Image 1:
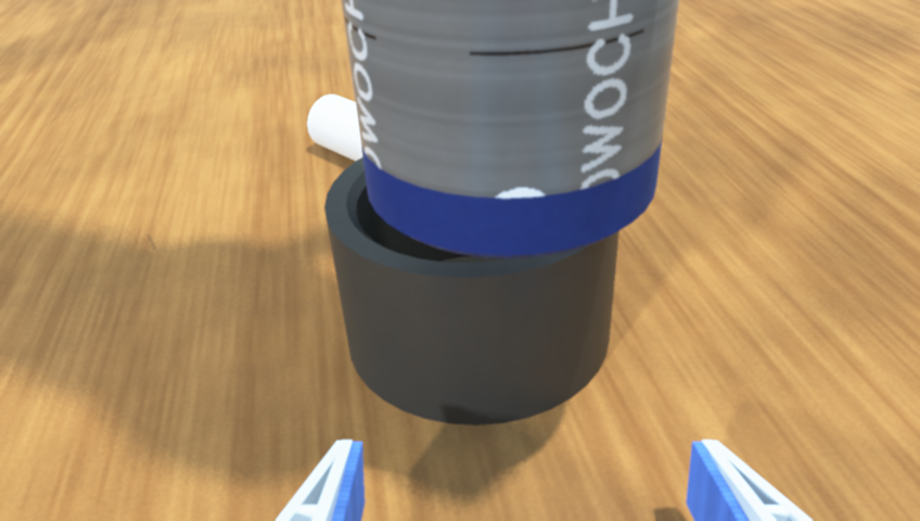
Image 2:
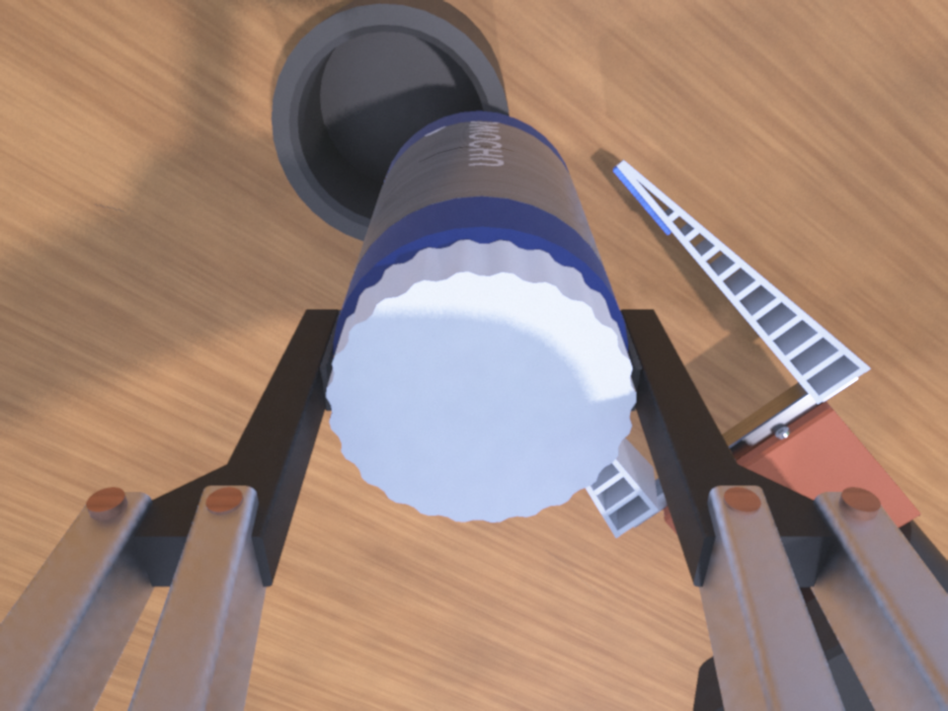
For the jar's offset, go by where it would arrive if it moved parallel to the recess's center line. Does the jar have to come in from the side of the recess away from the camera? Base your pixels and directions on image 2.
Yes
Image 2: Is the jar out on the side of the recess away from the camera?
Yes
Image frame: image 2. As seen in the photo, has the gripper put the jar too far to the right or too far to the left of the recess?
It has put it too far to the right.
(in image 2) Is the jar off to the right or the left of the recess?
It's off to the right.
